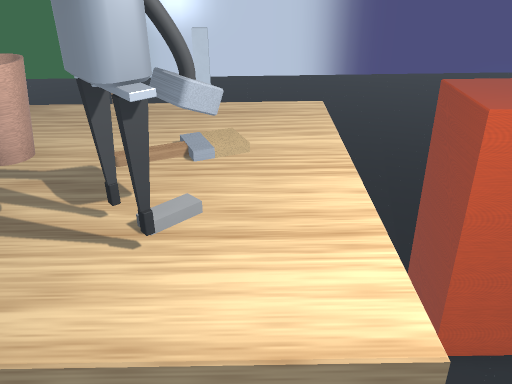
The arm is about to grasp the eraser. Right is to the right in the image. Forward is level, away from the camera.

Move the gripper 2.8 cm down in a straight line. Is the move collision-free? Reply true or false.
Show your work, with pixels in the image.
Path of the gripper's tip: [130, 216] to [134, 243]
Height above the table: 1.5 cm to -1.3 cm
After 1.6 cm, a finger hits the table at [151, 243].
Answer: false
